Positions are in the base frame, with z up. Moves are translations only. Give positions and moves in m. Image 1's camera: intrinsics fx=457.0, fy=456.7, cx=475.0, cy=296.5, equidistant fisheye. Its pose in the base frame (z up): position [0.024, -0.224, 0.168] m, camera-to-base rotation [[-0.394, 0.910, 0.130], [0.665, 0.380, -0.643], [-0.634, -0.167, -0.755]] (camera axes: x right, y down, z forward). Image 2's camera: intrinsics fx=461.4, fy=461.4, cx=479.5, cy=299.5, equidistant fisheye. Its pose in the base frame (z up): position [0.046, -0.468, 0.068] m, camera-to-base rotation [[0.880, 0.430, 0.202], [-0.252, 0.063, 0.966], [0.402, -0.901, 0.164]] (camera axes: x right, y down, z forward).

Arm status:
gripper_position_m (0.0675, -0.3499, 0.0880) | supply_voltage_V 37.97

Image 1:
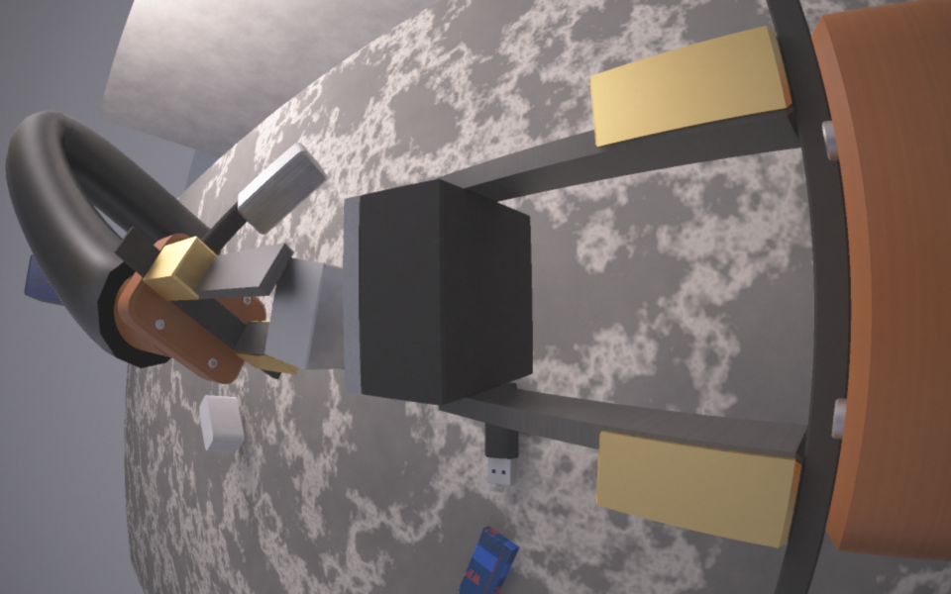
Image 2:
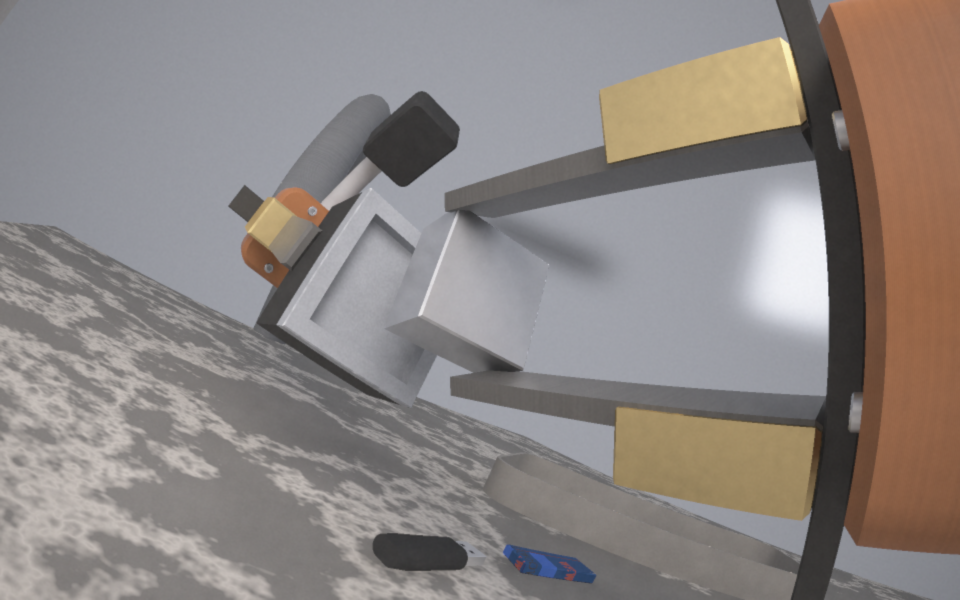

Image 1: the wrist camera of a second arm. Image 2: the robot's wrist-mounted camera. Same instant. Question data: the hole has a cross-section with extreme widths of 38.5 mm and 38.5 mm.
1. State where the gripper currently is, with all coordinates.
(0.0675, -0.3499, 0.0880)

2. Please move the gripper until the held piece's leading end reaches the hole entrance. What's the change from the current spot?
(-0.0153, 0.0134, -0.0056)
